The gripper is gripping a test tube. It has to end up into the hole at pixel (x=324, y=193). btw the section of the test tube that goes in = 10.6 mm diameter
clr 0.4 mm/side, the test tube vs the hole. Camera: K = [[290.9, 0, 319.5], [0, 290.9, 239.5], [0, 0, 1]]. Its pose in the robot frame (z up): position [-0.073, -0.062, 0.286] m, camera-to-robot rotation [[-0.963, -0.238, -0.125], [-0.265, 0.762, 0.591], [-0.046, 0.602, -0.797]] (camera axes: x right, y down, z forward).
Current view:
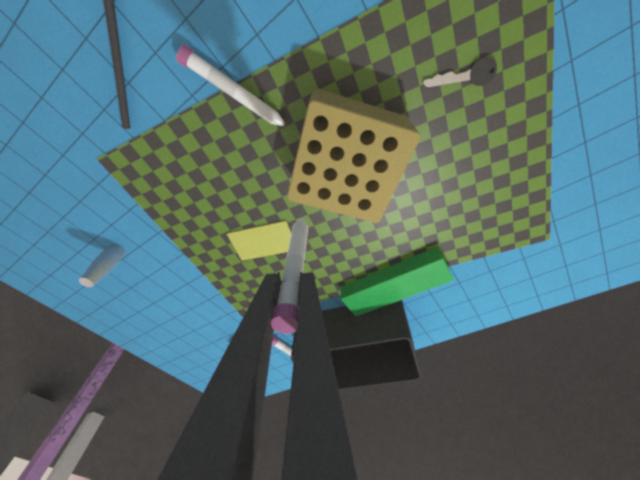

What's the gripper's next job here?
Shift the test tube 15 mm right. Then slide it straight in.
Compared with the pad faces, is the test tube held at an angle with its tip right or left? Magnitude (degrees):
1 deg right
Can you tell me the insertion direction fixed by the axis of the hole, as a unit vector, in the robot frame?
[0.00, 0.00, -1.00]
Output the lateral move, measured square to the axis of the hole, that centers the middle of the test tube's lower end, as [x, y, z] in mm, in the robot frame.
[-14.6, -1.8, 0.0]
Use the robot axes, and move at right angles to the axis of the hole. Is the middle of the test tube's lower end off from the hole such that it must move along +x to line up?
No
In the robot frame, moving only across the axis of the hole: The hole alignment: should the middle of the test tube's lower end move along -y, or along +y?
-y
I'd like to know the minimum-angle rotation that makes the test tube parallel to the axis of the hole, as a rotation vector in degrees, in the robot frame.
[-1, 0, 0]
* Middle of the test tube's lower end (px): (301, 220)
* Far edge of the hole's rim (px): (323, 199)
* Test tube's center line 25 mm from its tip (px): (298, 241)
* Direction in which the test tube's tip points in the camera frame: [0.04, -0.59, 0.80]
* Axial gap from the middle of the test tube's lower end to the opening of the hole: 44 mm
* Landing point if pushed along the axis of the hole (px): (306, 191)
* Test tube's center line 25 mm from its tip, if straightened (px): (297, 241)
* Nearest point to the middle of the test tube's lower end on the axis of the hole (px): (322, 223)
